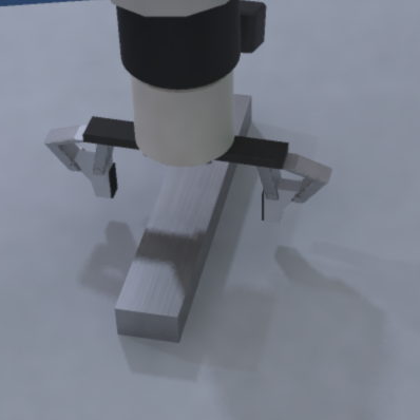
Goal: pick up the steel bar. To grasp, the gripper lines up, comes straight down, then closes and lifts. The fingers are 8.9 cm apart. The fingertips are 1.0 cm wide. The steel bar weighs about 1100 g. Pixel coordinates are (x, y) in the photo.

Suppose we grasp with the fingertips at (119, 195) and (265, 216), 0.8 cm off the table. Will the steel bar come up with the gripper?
Yes.
